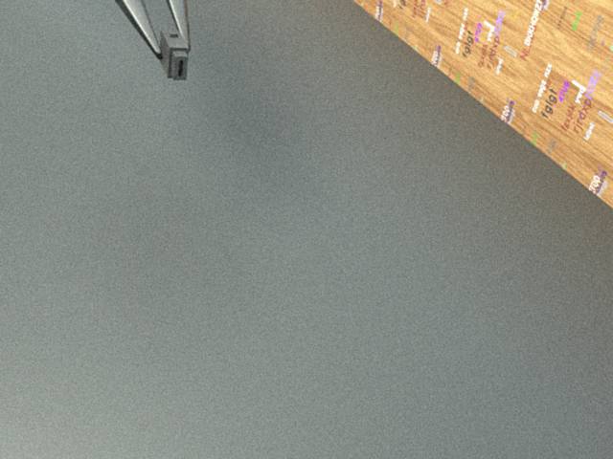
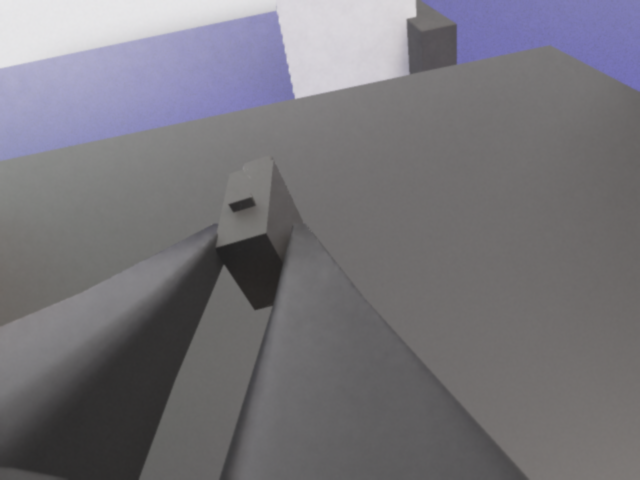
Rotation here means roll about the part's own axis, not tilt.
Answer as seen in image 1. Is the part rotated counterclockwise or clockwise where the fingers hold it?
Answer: Clockwise
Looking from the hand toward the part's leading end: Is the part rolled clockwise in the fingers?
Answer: No
